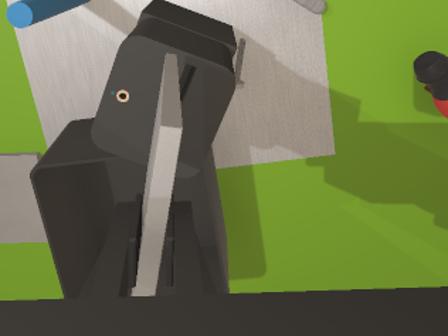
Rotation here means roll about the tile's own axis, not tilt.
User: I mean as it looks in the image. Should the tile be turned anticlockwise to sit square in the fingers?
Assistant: yes
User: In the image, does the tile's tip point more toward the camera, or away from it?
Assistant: away
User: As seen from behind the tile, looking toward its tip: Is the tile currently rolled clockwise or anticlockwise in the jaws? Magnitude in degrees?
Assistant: clockwise, 8 degrees
